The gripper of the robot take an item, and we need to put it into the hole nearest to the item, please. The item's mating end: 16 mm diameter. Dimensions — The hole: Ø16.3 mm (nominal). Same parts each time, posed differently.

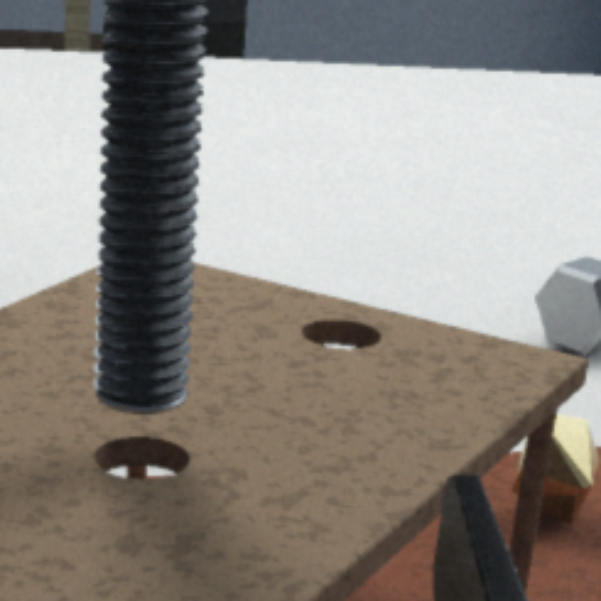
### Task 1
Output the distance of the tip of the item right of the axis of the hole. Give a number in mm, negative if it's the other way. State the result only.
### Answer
-0.5
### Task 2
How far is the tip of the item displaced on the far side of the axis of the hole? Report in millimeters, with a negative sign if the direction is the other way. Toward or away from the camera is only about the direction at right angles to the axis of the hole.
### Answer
1.8
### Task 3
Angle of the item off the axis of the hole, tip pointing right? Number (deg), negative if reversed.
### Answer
0
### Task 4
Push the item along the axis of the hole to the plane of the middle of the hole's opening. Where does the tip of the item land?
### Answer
(139, 452)
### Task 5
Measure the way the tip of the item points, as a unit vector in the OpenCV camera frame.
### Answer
[-0.04, 0.88, 0.48]
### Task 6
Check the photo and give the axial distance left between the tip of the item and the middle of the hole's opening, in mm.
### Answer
10.3 mm

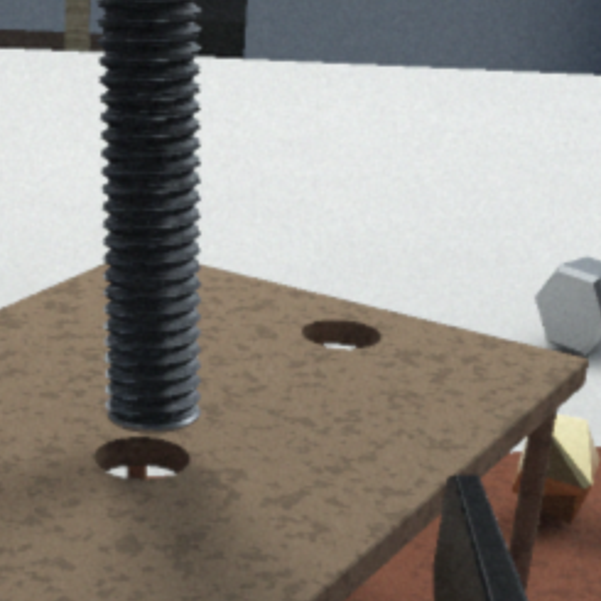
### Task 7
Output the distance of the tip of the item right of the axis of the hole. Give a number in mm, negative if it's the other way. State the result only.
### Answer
1.7
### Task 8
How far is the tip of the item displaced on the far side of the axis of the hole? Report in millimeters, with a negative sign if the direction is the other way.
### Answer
0.6
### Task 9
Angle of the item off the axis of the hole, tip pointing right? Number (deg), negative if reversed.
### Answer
2
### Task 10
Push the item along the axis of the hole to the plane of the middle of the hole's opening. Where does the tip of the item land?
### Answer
(151, 456)
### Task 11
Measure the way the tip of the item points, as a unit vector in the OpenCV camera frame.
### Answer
[0.01, 0.90, 0.43]
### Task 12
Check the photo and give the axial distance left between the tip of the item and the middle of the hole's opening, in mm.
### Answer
7.3 mm

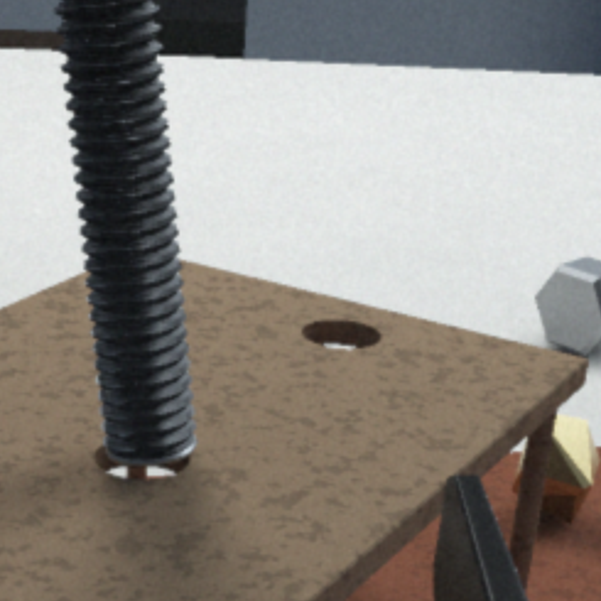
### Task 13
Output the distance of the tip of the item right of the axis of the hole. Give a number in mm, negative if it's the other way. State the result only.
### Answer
1.5
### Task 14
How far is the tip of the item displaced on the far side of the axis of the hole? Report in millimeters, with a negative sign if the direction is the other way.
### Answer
-1.1
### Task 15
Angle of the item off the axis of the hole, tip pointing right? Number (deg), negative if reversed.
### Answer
7
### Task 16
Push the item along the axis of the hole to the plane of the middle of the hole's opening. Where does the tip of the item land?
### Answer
(150, 460)
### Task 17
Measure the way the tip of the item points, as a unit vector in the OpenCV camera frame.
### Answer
[0.09, 0.89, 0.44]
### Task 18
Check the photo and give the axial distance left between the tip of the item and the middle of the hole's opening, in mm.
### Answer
2.0 mm

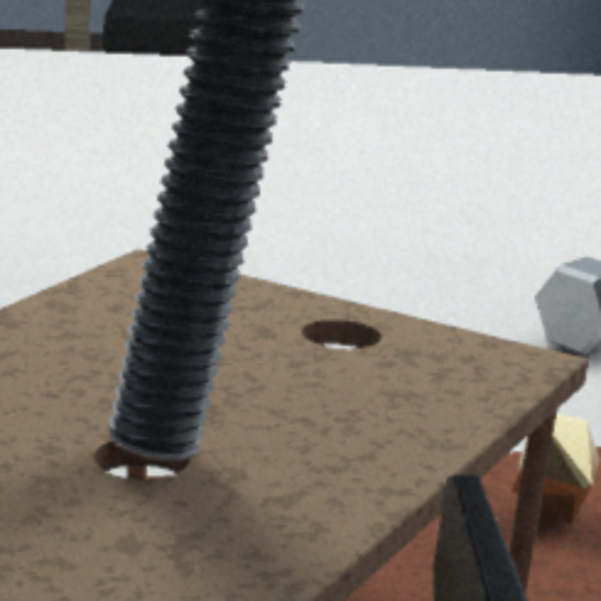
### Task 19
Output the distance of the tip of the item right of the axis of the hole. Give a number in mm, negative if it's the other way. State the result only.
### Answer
1.7
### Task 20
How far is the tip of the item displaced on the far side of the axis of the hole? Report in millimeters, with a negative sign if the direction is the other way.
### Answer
-0.3
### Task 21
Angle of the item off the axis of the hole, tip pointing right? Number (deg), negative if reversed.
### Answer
-10
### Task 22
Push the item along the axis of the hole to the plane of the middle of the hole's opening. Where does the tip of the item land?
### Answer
(152, 458)
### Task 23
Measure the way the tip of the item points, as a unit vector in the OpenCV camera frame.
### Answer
[-0.20, 0.87, 0.46]
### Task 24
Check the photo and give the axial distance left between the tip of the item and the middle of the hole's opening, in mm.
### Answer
3.1 mm

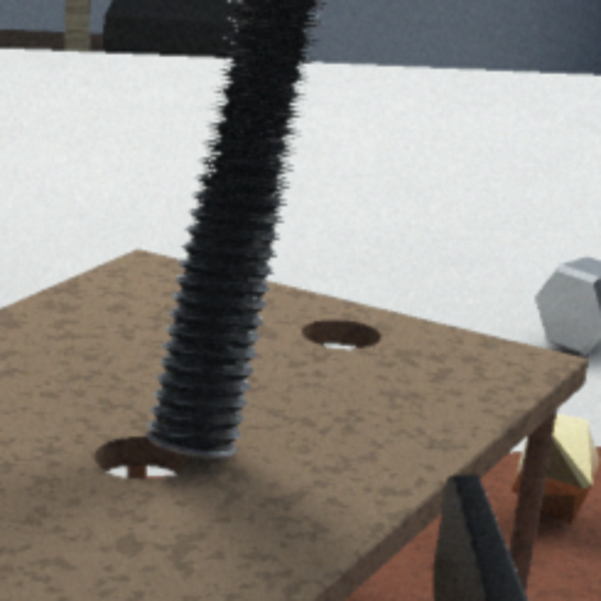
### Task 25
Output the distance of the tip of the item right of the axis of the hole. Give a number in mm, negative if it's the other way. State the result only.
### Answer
8.1
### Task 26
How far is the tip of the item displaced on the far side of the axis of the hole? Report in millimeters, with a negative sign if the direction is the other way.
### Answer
0.6
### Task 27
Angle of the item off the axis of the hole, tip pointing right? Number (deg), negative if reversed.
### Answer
-8
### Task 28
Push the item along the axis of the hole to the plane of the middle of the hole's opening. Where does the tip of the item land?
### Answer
(190, 457)
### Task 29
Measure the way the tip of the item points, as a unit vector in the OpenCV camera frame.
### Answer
[-0.18, 0.94, 0.29]
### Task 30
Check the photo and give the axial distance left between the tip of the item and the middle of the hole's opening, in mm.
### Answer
2.1 mm

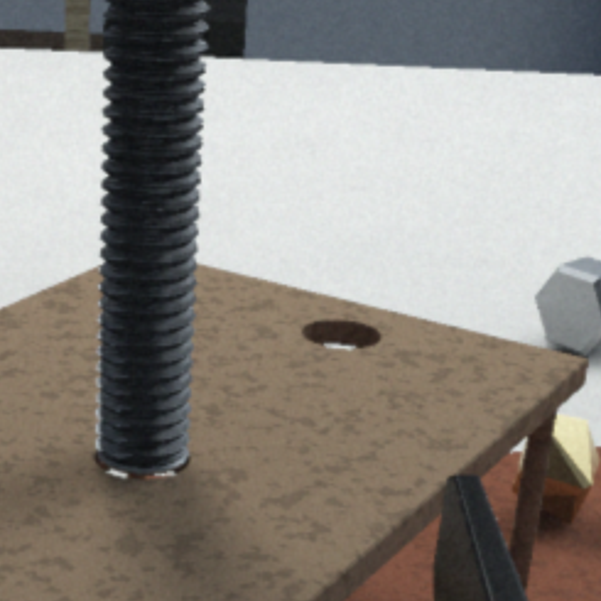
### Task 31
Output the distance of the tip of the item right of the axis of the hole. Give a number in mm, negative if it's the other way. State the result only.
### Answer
0.0
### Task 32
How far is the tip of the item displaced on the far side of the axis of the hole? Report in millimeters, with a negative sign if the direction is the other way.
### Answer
0.0
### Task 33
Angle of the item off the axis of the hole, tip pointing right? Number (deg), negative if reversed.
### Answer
0
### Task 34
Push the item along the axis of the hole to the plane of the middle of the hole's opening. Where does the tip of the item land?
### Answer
(142, 457)
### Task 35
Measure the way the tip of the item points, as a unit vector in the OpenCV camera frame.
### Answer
[-0.03, 0.88, 0.48]
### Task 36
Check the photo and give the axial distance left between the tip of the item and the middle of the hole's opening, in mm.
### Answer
0.2 mm

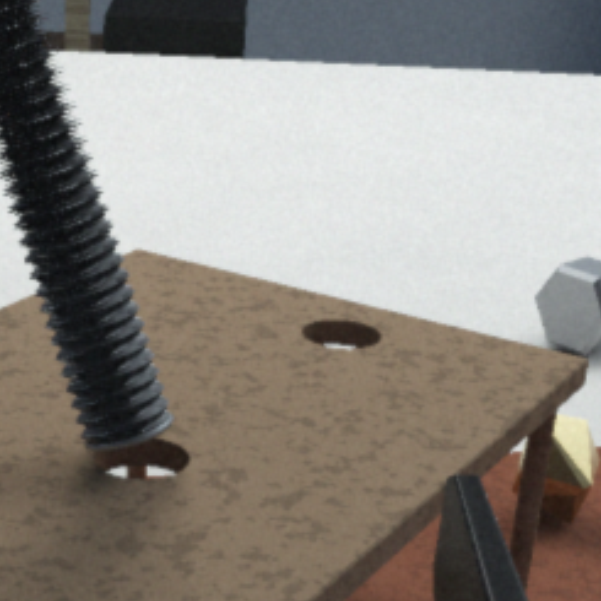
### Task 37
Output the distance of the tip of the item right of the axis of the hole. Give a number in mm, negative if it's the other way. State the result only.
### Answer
-2.1
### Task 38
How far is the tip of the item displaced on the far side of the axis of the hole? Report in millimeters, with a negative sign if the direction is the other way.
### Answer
-1.4
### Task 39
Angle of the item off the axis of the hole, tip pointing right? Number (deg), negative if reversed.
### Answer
19
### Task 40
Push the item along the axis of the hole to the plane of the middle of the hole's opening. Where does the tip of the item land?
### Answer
(129, 460)
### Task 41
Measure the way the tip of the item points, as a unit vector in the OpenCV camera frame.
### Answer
[0.29, 0.91, 0.31]
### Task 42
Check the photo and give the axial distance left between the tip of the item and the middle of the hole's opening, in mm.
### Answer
4.6 mm

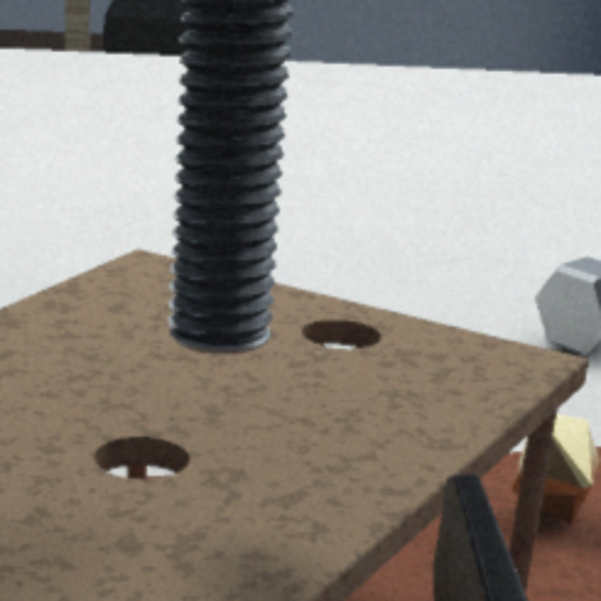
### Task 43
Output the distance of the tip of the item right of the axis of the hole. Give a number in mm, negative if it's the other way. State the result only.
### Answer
11.5
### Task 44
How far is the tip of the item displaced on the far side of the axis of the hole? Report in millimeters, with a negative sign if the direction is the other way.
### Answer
-13.3
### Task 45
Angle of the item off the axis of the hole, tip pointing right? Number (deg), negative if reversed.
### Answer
0
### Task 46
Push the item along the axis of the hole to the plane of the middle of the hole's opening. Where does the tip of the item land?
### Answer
(210, 496)
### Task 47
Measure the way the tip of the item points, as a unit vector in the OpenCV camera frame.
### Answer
[-0.03, 0.88, 0.48]
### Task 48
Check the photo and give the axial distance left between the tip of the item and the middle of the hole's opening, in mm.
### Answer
27.5 mm
